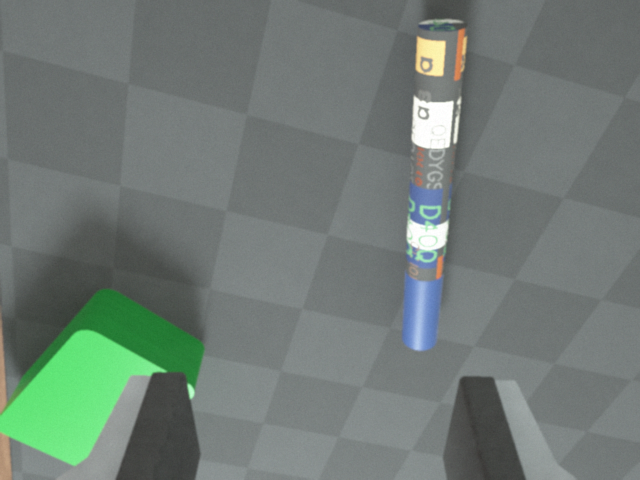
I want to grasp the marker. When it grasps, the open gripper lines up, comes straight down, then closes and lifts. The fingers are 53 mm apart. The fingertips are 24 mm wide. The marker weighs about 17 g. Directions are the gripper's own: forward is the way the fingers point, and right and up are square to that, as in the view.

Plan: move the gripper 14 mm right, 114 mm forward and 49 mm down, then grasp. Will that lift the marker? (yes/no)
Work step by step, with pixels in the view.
Open fingertips: [295, 268] and [419, 270]
Their height above the table: 9 mm
Way in: a finger hits the marker at [427, 280].
Answer: no
